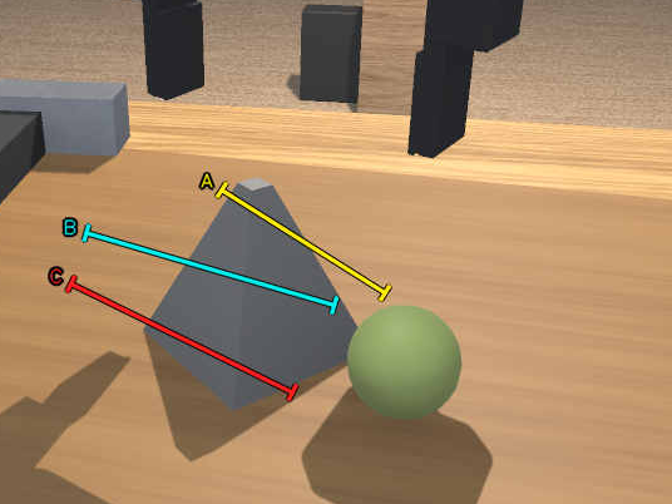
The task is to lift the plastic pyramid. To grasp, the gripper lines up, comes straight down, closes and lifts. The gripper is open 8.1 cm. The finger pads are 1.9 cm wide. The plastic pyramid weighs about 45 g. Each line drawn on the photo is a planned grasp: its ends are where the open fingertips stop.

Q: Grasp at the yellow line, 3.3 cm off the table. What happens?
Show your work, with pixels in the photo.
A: Open fingertips: [221, 190] and [385, 293]
Way in: clear.
The fingers overlap it by 1.9 cm from their tips.
Width at the pads: 2.1 cm
Once gripped, the pads press on it about 25° from head-on.
Weight: about 45 g
Center of mass: [255, 297], 0.7 cm horizontally from the middle of where it's gripped
The pads can hold that.
Answer: It's held firmly, and lifts cleanly.
